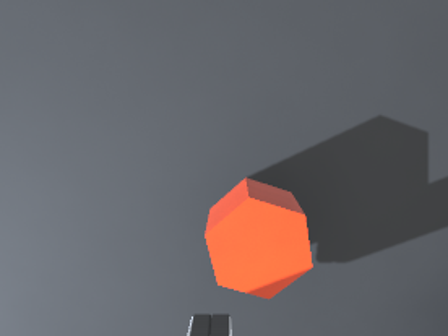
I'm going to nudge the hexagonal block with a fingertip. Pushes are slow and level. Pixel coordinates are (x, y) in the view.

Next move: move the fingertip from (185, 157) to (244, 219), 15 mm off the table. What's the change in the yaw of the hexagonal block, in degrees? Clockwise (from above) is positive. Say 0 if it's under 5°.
0
